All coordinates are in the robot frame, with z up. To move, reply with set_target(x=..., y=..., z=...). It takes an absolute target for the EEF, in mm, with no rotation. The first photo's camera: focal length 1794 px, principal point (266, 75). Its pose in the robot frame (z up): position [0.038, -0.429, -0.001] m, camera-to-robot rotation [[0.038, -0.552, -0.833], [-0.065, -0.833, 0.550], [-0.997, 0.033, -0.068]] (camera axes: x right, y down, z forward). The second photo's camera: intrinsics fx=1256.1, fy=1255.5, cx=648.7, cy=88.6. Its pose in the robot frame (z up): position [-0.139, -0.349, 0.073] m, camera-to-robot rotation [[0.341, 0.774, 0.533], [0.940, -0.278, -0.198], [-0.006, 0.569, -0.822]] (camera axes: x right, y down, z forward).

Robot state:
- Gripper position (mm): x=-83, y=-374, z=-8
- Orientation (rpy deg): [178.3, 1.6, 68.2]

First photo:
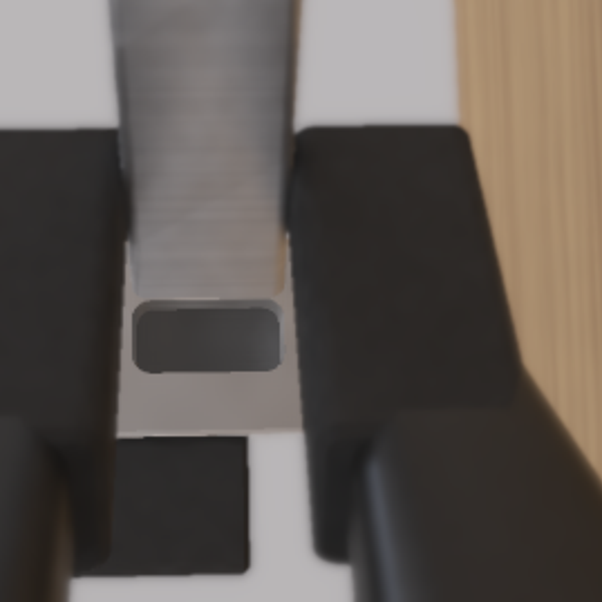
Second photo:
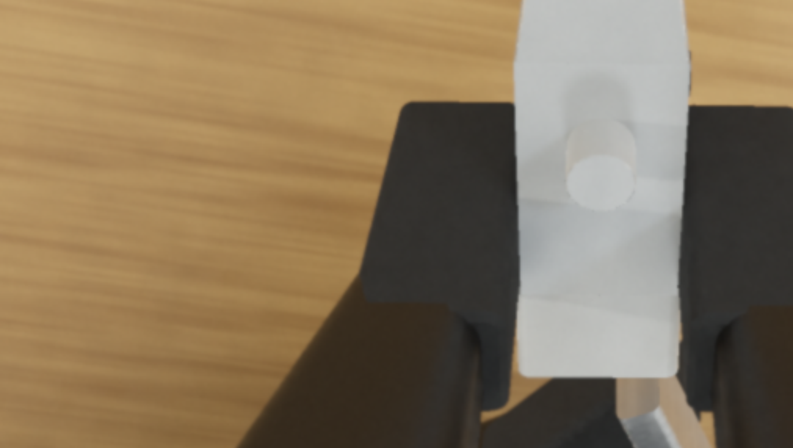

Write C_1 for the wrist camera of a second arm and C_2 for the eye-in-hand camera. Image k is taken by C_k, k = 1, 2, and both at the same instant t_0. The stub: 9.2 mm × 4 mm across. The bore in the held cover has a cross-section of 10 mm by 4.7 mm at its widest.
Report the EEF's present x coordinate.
-83

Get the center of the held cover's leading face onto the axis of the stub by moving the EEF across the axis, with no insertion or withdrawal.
set_target(x=-83, y=-374, z=-8)

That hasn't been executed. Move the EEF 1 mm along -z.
set_target(x=-83, y=-374, z=-9)
